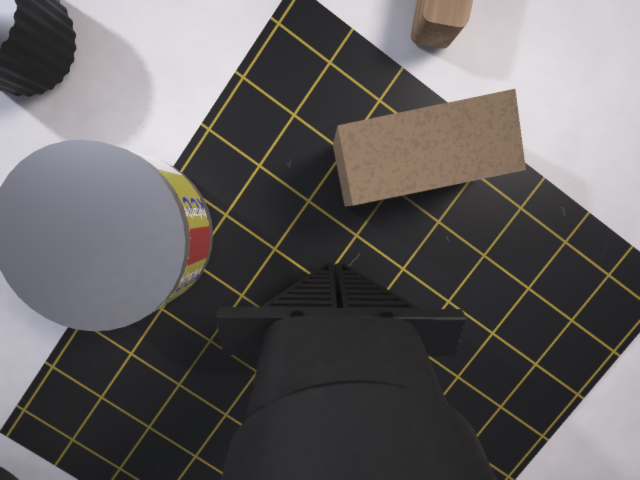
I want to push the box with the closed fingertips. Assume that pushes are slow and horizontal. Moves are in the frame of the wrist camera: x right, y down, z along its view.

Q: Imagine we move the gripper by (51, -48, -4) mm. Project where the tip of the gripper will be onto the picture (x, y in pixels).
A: (431, 180)

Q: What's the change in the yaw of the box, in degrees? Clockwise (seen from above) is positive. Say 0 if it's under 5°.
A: -9
